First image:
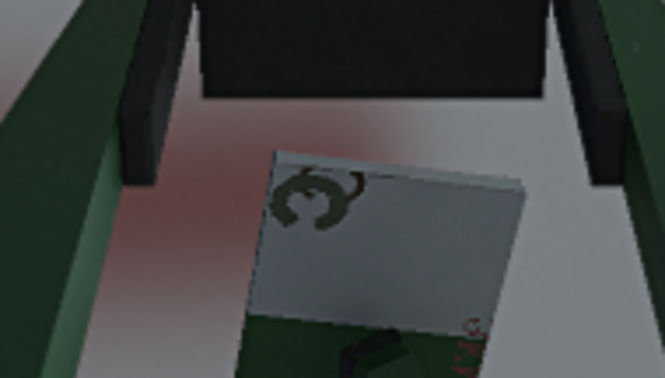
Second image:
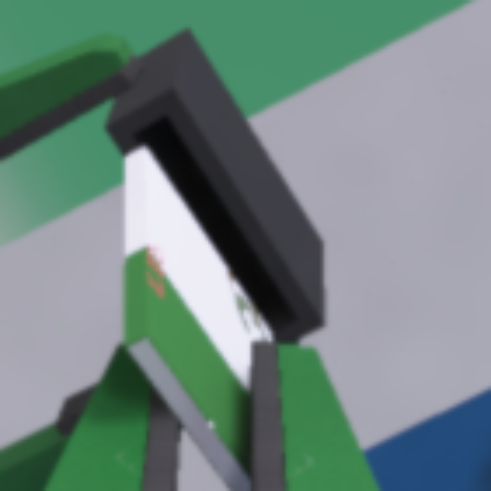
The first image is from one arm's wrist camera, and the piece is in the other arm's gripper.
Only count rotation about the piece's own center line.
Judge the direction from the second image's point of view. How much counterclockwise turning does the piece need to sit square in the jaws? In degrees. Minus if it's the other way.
-31

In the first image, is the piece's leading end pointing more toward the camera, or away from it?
toward
